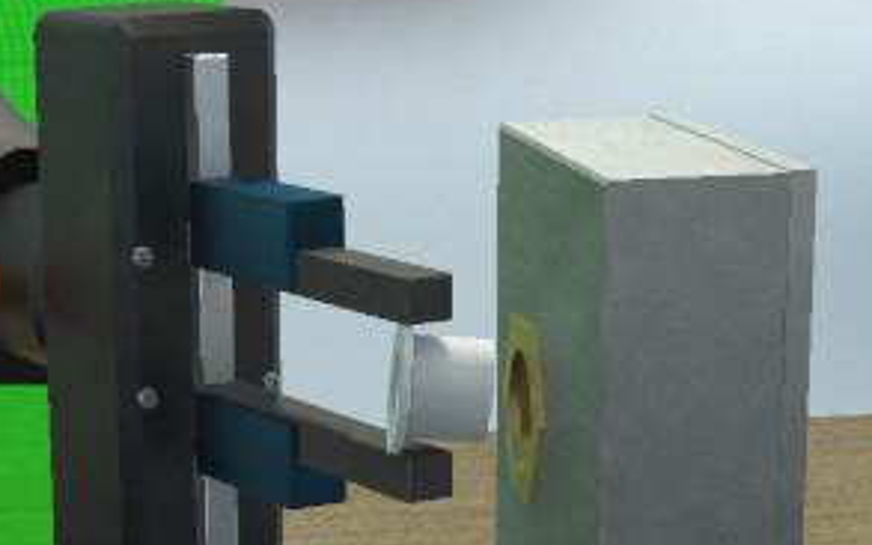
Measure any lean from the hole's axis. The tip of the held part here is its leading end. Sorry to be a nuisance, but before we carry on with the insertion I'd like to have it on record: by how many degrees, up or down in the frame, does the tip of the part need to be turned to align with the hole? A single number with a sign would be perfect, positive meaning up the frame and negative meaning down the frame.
+7°
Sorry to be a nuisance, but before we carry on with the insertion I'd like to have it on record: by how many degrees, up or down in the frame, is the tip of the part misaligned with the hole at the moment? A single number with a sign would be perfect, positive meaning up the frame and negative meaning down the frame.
-7°
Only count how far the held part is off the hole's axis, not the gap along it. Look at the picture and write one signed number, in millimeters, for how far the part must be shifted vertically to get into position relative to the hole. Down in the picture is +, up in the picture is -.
+4.0 mm
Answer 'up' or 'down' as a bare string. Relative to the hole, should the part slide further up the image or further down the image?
down
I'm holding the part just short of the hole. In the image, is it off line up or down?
up
